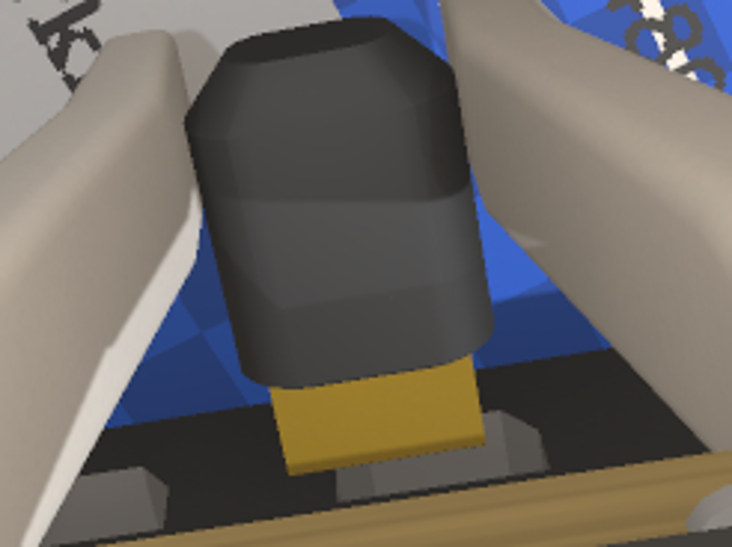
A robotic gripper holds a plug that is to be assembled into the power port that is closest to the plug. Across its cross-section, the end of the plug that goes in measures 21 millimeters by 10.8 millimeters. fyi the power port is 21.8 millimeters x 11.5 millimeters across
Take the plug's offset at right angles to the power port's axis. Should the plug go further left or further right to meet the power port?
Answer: right
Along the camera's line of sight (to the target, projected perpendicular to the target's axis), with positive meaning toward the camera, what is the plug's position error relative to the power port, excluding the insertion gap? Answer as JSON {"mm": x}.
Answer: {"mm": -5}
